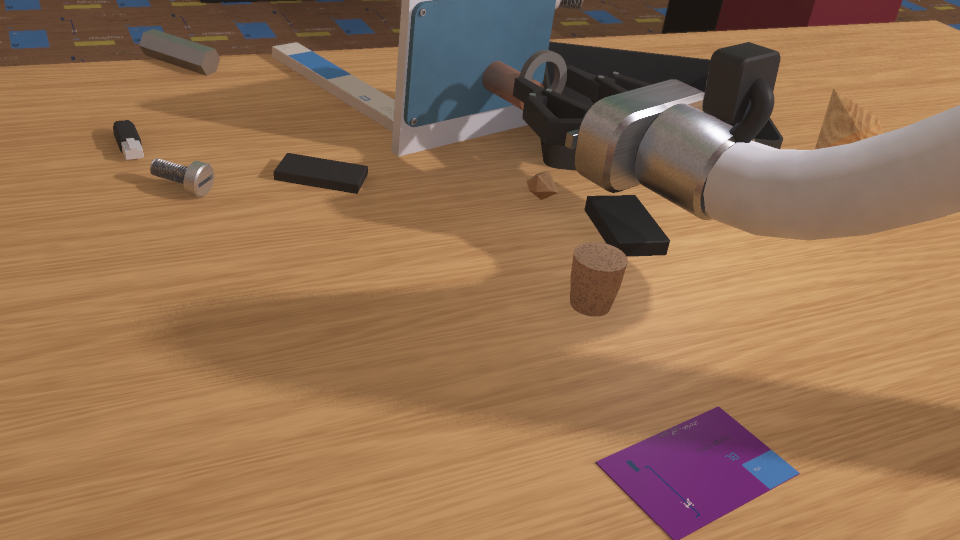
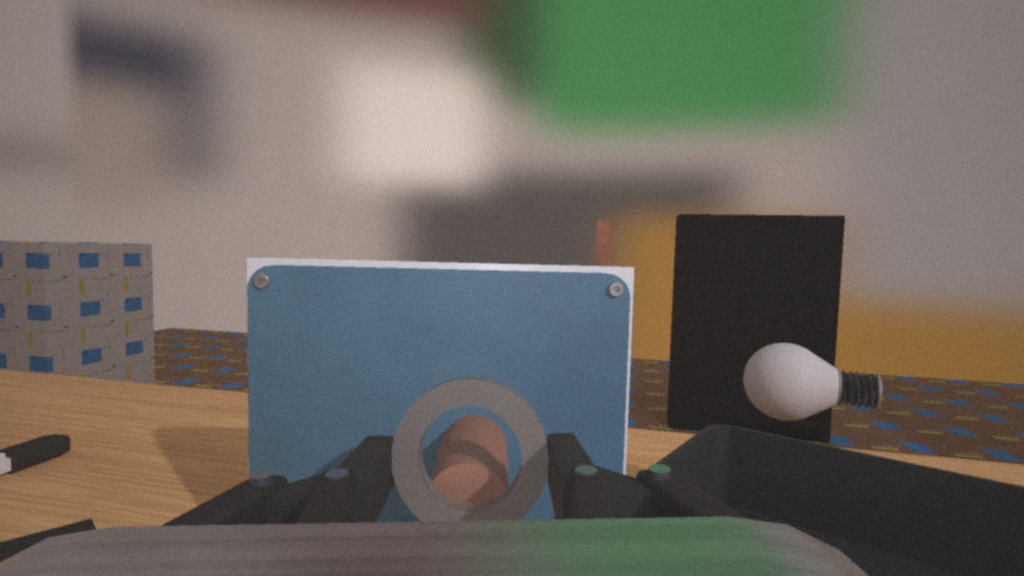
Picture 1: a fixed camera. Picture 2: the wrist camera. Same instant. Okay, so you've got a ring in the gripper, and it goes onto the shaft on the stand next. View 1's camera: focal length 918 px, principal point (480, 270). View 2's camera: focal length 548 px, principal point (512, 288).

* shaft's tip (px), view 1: (532, 97)
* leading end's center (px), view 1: (540, 77)
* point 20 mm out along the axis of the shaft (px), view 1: (550, 107)
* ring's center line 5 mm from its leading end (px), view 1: (544, 79)
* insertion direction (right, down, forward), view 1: [-0.63, -0.48, 0.61]
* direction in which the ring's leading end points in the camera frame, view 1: [-0.59, -0.42, 0.69]
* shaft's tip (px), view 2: (467, 504)
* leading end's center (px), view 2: (472, 452)
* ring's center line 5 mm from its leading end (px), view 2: (469, 457)
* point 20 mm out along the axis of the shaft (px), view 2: (462, 543)
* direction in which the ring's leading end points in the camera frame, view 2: [0.04, 0.03, 1.00]
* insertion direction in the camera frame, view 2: [-0.02, -0.07, 1.00]
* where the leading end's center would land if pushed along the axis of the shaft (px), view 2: (472, 447)
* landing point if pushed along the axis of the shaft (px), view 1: (537, 76)
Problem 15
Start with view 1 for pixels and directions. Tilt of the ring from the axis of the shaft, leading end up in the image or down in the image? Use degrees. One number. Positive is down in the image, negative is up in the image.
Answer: +3
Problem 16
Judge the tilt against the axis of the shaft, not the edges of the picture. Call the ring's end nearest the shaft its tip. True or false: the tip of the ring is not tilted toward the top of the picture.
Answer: True
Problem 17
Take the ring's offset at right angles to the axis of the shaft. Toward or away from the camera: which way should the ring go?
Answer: Away from the camera
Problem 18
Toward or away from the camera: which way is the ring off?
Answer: Toward the camera
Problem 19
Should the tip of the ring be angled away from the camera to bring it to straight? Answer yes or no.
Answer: no
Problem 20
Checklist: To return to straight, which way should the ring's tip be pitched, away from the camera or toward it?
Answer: The tip should be pitched 6° toward the camera.
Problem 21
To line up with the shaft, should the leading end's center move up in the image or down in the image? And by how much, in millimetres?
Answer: down, 14.8 mm
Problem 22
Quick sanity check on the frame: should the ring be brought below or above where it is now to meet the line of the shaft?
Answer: Below
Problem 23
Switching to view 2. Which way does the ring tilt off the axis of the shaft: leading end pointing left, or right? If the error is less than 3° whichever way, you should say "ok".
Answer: right
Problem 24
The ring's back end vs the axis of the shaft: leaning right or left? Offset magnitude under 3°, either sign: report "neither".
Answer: left
